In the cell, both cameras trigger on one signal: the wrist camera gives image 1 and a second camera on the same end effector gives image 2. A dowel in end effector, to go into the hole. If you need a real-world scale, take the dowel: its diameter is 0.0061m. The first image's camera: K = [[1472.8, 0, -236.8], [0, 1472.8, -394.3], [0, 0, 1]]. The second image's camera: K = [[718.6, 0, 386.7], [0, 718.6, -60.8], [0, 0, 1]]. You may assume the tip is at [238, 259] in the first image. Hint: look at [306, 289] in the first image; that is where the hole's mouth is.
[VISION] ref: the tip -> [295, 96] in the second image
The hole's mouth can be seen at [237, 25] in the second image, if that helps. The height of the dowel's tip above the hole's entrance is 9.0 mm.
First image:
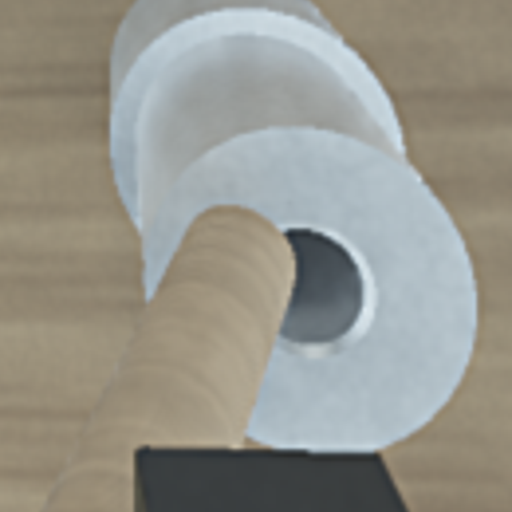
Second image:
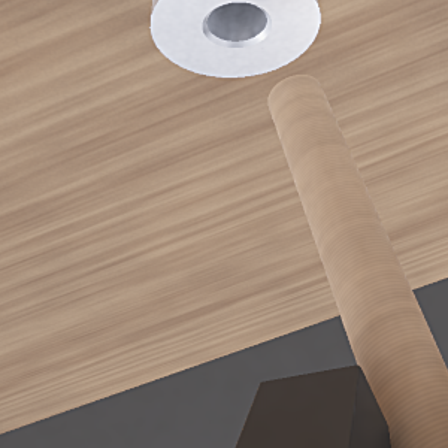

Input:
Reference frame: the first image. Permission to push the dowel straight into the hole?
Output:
No. Tilt the dowel's back end 15° to the right, pivoting on its tip. Move the dowel 3.2 mm to the right and 5.4 mm further from the camera. Then guide it straight in.
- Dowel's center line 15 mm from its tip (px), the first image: [184, 387]
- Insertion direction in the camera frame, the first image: [0.23, 0.11, 0.97]
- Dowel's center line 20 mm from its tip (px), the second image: [354, 247]
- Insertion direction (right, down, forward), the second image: [-0.17, -0.67, 0.73]
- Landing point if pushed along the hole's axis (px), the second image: [288, 33]
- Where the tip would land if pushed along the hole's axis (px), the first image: [225, 212]
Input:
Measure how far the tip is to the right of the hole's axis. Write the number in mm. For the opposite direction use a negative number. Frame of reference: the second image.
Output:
+5.9
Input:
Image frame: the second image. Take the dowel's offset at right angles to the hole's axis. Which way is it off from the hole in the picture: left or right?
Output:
Right
